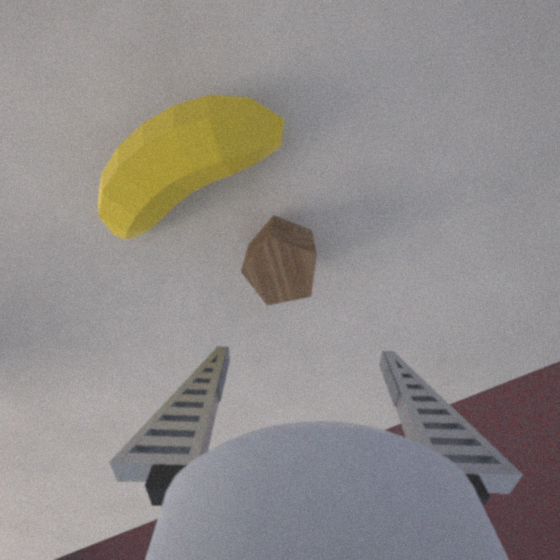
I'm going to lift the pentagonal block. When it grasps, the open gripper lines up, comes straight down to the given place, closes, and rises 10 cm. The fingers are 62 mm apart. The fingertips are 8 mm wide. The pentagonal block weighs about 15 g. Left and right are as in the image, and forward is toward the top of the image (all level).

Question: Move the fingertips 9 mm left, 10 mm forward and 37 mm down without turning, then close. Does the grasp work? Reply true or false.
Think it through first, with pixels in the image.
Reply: Open fingertips: [222, 286] and [346, 289]
Their height above the table: 22 mm
Way in: clear.
The fingers overlap it by 9 mm from their tips.
Width at the pads: 26 mm
Once gripped, the pads press on it about 20° from head-on.
Weight: about 15 g
Center of mass: [281, 259], 13 mm horizontally from the middle of where it's gripped
The pads can hold that.
Answer: true
